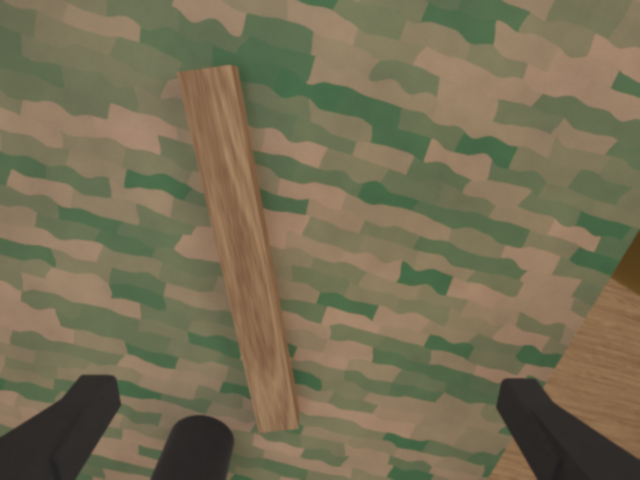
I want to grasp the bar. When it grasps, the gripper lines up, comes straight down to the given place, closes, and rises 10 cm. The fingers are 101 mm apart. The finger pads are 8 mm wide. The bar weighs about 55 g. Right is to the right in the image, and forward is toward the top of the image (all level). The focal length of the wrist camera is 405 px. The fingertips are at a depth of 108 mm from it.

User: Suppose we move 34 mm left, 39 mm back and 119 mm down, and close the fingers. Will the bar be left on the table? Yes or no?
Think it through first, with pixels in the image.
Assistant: Open fingertips: [166, 301] and [341, 303]
Their height above the table: 11 mm
Way in: clear.
The fingers overlap it by 5 mm from their tips.
Width at the pads: 26 mm
Once gripped, the pads press on it about 10° from head-on.
Weight: about 55 g
Center of mass: [249, 273], 17 mm horizontally from the middle of where it's gripped
The pads can hold that.
Answer: No
